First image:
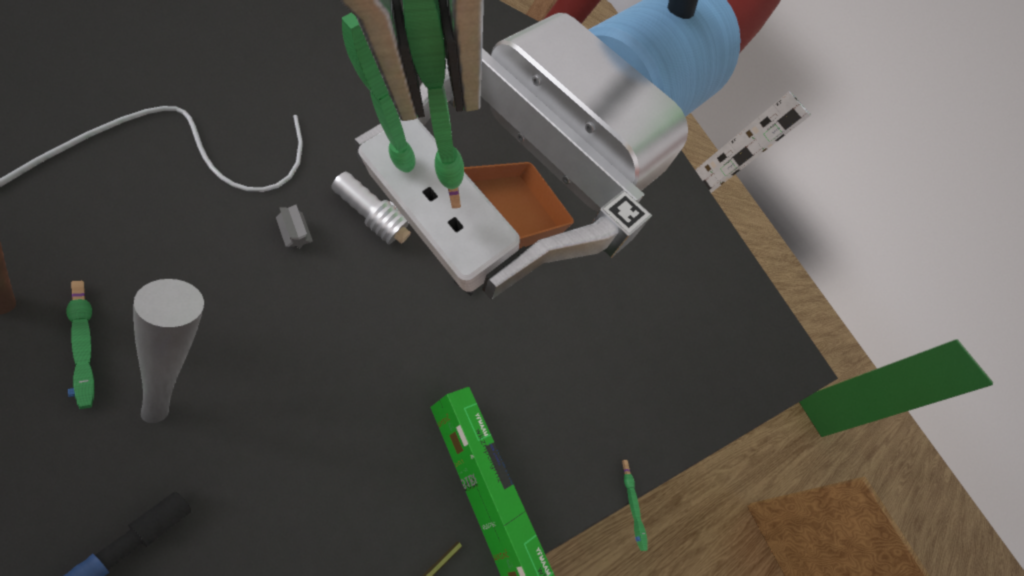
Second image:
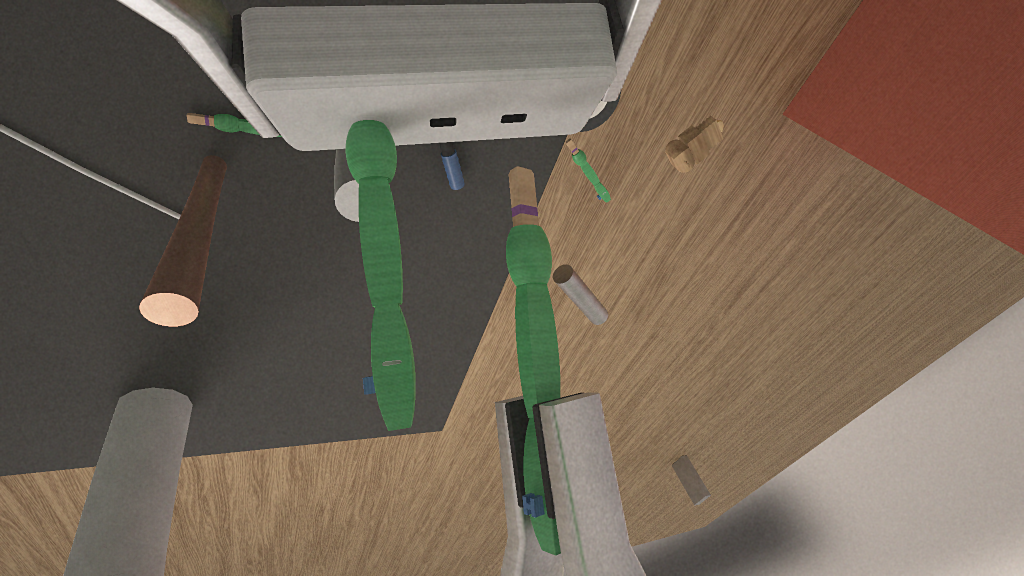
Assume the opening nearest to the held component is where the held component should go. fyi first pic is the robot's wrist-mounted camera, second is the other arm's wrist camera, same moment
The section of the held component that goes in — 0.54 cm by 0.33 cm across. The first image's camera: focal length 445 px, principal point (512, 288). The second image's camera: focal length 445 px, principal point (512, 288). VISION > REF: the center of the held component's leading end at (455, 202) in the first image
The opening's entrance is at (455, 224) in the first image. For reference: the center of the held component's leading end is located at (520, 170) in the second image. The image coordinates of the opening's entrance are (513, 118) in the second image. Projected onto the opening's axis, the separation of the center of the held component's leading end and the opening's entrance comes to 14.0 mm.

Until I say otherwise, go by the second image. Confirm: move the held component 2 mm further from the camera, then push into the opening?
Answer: No. Tilt the held component's tail end 3 degrees to the right and 3 degrees further from the camera, pivoting on its leading end. Twist it 31 degrees anticlockwise, as seen from its tail end. Then make that move, and push it straight in.
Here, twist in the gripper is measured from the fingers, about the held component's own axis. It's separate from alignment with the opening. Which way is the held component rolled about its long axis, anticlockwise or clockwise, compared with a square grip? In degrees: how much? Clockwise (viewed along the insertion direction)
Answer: 4 degrees clockwise
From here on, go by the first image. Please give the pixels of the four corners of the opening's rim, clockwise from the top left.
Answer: (446, 222), (455, 216), (464, 227), (456, 233)
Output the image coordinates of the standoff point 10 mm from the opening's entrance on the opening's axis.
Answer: (452, 212)
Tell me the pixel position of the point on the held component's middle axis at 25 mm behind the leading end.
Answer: (447, 158)
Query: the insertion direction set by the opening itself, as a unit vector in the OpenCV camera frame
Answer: [-0.02, 0.30, 0.95]
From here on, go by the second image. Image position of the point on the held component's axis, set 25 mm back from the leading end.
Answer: (530, 276)
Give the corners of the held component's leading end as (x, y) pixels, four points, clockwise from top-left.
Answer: (509, 170), (517, 166), (532, 170), (524, 174)
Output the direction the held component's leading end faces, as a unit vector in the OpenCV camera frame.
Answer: [-0.09, -0.98, 0.16]
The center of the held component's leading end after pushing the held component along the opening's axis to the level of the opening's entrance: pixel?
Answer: (512, 113)
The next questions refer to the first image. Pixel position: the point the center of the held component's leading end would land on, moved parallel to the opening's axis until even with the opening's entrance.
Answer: (459, 220)
